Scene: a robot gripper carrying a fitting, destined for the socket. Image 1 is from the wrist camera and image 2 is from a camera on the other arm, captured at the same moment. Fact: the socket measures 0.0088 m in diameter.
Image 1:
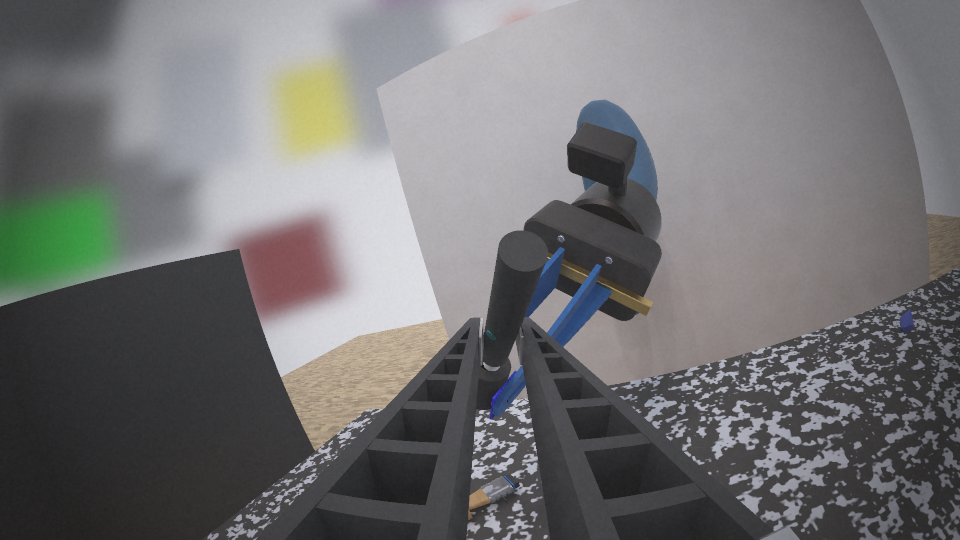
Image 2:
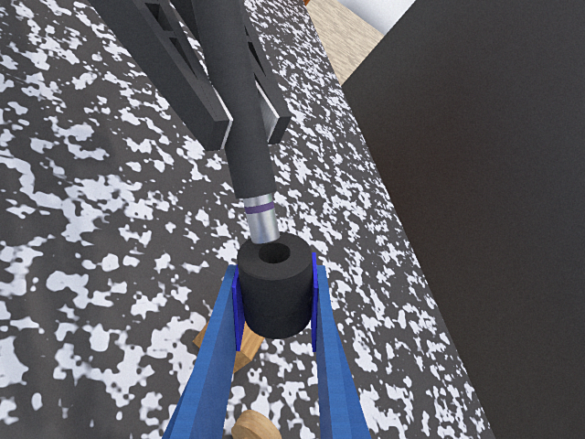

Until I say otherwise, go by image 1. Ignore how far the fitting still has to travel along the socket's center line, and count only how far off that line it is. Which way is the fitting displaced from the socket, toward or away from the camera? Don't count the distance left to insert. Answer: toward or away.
toward
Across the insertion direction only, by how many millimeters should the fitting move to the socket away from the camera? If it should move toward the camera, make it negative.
+2.4 mm
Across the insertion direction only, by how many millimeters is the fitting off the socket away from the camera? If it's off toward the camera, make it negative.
-2.4 mm
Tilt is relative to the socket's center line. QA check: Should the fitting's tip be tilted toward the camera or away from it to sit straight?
The tip should be tilted 24° toward the camera.
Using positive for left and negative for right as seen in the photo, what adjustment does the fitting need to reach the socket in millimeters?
+1.3 mm
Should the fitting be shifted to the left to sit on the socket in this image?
Yes
